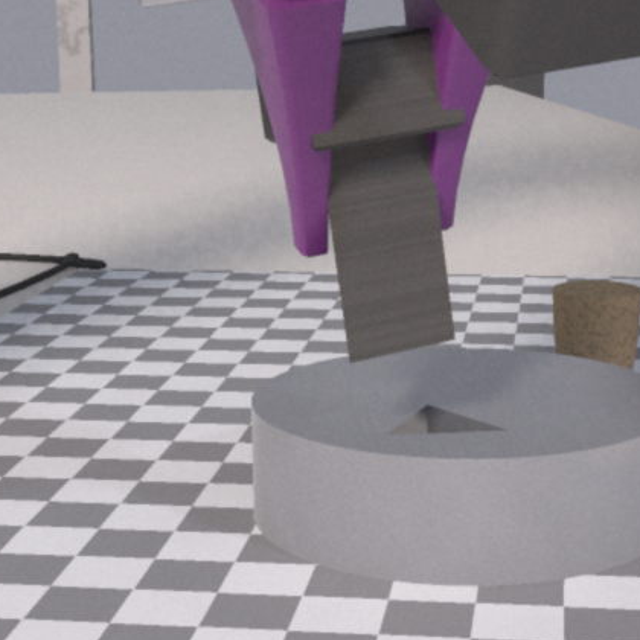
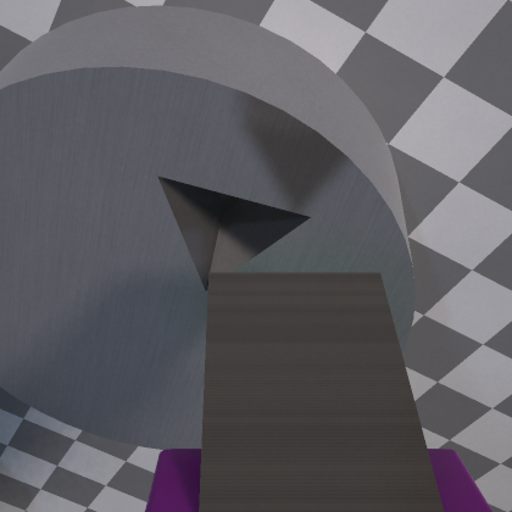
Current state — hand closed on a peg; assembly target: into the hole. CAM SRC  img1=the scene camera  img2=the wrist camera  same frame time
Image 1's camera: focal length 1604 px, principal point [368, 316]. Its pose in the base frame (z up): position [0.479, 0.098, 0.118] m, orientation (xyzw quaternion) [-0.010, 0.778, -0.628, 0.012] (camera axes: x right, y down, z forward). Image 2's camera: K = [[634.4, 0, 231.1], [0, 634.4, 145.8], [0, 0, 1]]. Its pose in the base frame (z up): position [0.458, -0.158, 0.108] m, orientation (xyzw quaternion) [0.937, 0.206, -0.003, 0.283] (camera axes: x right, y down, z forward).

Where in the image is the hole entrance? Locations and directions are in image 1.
[439, 423]
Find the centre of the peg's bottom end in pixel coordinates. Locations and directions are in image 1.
[390, 345]
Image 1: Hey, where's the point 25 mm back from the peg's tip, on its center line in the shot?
[374, 224]
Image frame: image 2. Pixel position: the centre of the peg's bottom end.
[291, 306]
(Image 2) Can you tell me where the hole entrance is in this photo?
[224, 230]
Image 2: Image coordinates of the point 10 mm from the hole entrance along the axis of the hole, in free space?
[215, 272]
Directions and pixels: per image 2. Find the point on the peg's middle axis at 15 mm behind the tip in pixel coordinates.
[301, 403]
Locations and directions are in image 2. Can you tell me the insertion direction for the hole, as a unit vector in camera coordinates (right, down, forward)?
[0.12, -0.53, 0.84]
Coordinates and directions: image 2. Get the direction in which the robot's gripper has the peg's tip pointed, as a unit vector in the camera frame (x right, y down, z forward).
[0.00, -0.56, 0.83]
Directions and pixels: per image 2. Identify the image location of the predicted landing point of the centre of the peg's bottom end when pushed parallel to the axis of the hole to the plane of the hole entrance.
[296, 223]
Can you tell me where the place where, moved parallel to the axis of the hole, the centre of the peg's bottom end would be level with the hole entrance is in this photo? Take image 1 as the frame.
[391, 432]
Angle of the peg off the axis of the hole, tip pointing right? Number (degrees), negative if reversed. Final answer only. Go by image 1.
7
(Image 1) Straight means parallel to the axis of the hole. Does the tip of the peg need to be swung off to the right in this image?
No.
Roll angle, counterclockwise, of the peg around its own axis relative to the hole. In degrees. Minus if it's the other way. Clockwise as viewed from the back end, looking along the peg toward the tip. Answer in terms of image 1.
13
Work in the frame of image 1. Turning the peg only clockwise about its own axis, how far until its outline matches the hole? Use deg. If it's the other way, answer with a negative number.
13
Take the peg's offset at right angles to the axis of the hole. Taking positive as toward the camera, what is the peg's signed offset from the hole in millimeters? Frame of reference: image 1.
+7.1 mm
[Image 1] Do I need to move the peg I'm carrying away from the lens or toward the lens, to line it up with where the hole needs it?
I need to move it away from the lens.
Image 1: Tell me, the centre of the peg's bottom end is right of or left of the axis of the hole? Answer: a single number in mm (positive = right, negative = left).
-10.0
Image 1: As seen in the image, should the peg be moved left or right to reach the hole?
Right
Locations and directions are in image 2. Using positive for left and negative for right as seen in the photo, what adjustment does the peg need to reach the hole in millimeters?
+11.7 mm
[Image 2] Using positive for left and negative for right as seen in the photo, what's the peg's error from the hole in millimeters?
-11.7 mm
